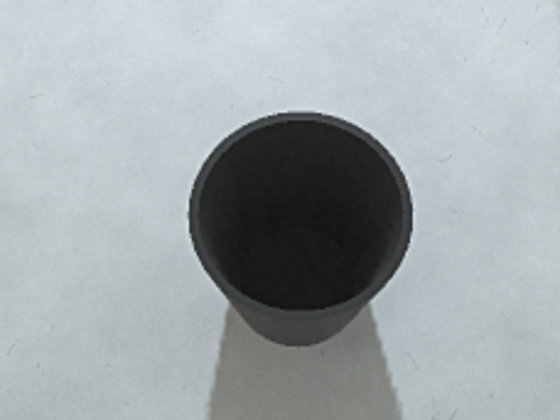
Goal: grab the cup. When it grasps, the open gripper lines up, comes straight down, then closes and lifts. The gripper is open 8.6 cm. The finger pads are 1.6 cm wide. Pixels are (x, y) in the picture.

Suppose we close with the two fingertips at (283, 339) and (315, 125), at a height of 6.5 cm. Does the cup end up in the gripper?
Yes
